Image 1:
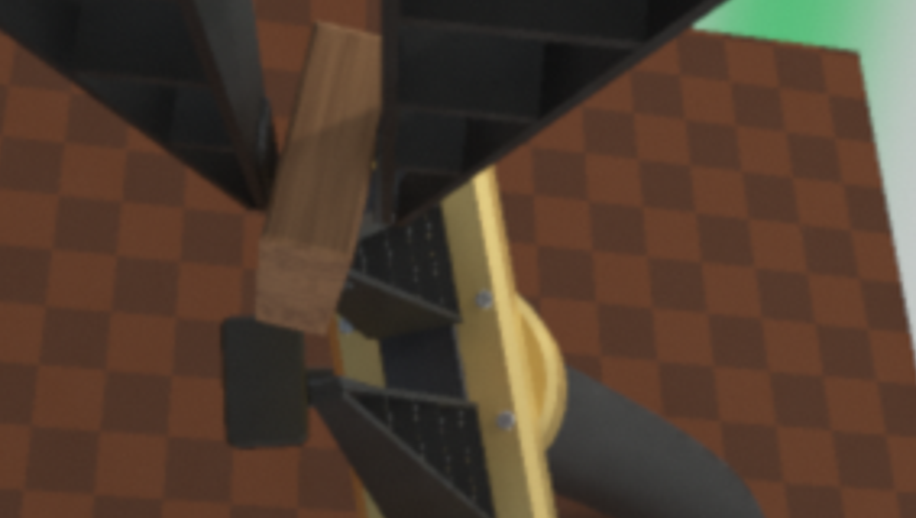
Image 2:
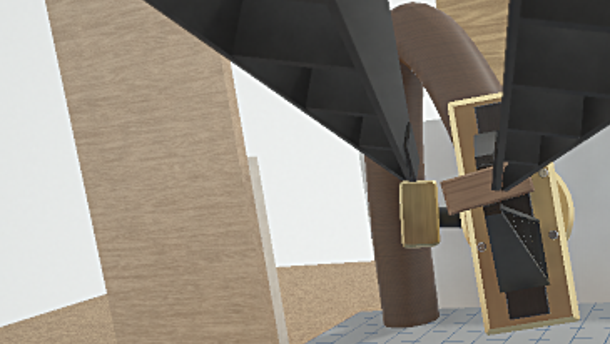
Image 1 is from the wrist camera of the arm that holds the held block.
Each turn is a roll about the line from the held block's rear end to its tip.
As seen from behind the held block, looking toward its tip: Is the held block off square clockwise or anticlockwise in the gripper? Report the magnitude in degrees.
6 degrees clockwise

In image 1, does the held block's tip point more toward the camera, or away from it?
away

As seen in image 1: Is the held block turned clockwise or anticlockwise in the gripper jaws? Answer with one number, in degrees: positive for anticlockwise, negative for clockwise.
-6

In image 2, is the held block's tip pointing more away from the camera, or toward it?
toward

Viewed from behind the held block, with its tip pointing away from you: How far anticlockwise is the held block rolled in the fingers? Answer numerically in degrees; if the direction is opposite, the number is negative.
-6
